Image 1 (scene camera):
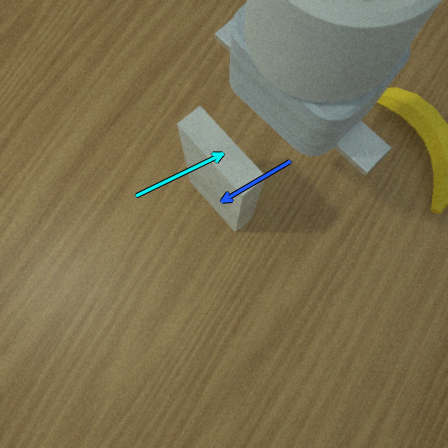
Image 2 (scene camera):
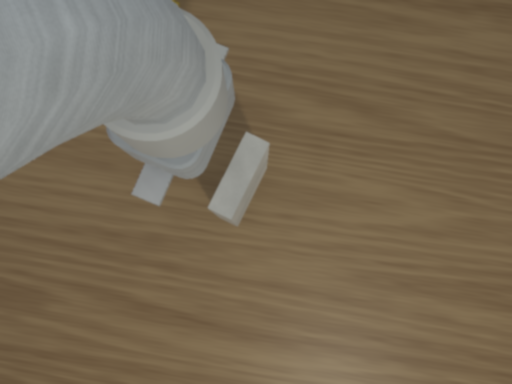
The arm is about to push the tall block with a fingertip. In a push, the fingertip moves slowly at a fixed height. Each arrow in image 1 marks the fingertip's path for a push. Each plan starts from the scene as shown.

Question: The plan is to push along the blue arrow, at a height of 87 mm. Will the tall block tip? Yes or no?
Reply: Yes

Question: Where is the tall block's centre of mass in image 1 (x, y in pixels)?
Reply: (220, 179)

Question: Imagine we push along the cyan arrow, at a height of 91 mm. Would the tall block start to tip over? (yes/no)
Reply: yes
